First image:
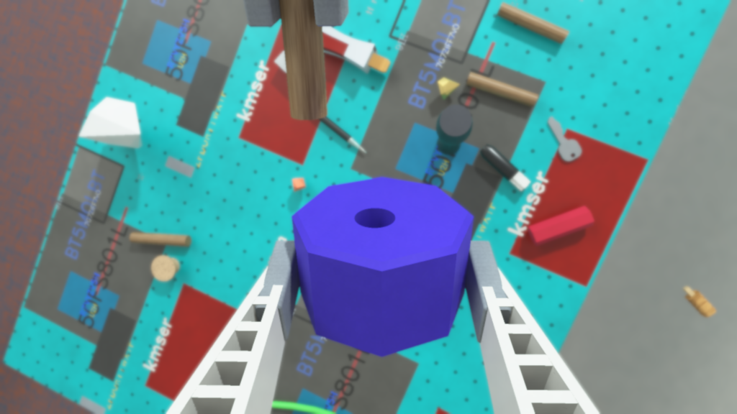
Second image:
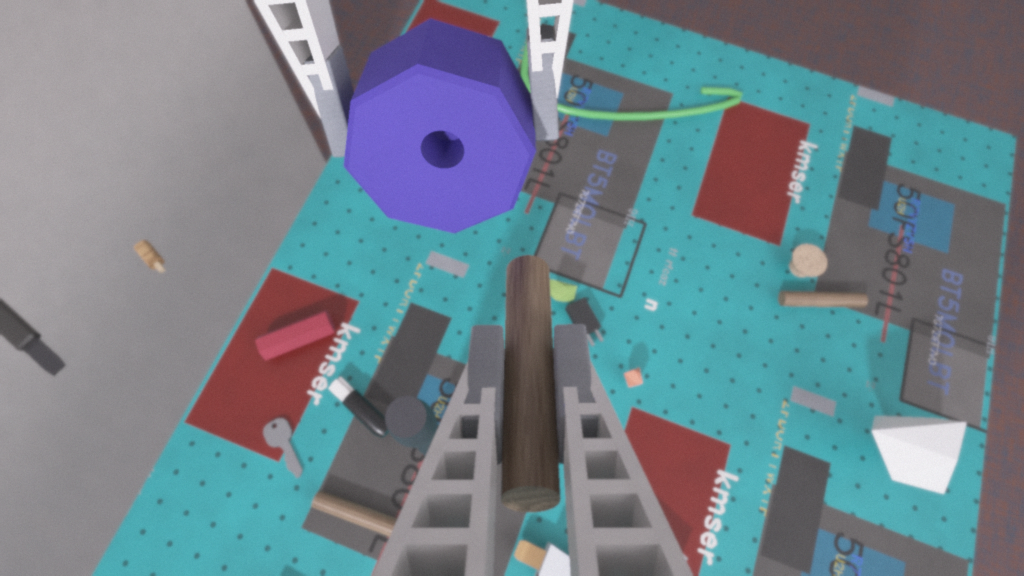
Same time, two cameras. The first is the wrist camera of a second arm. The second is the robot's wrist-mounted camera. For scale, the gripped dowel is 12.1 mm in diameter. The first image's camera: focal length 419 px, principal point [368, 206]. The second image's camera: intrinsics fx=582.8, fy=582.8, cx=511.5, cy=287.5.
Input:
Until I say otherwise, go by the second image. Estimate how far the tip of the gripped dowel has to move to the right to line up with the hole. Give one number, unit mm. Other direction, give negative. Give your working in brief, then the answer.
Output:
Tip at [527, 271], hole at [442, 150]
Gap along the axis ≈ 24.3 mm
Pushed straight in, it lands at [527, 217]
Its miss has a component of 88.9 px to the right
Scale that way ≈ 3.36 px/mm
Offset = 88.9 / 3.36 = 26.5 mm
Answer: -26.5

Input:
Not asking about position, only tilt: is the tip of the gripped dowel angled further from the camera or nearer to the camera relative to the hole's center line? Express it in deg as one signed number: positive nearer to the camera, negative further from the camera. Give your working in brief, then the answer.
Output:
Tip at [527, 271]
50 mm back along its center line: [529, 426]
If it were straight, that would be at [529, 426]
The difference has a component of 0.0 px further from the camera
At about 2.43 px/mm, that's 0.0 / 2.43 = 0.0 mm
Its rear end leans asin(0.0 / 50) = 0° that way
Answer: 0

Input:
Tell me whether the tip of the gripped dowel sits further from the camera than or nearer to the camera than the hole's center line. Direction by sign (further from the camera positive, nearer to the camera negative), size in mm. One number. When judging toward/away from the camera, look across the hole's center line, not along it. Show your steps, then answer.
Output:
The second image: tip at [527, 271], hole at [442, 150]
The first image: tip at [309, 114], hole at [374, 217]
Let g be the gap along the axis, d the offset away from the second image's camera, and s the offset to the right in the second image
s ≈ 26.4 mm
In the second image it looks 28.0 mm out along the axis: 0.54 g + 0.83 d - 0.12 s = 28.0
In the first image it looks 34.2 mm out along the axis: 0.87 g + 0.48 d + 0.1 s = 34.2
Solving: g = 24.3 mm, d = 21.8 mm
Answer: 21.8

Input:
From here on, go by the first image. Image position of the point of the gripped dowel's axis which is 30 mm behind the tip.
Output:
[301, 15]

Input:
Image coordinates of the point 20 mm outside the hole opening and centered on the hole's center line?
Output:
[374, 155]

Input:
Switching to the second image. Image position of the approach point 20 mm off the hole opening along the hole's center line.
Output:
[435, 192]

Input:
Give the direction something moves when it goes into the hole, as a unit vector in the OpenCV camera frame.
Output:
[0.01, -0.71, 0.70]

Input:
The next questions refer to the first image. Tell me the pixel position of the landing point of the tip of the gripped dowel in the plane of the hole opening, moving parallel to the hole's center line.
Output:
[314, 181]

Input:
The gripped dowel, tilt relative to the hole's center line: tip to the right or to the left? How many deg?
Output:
0°
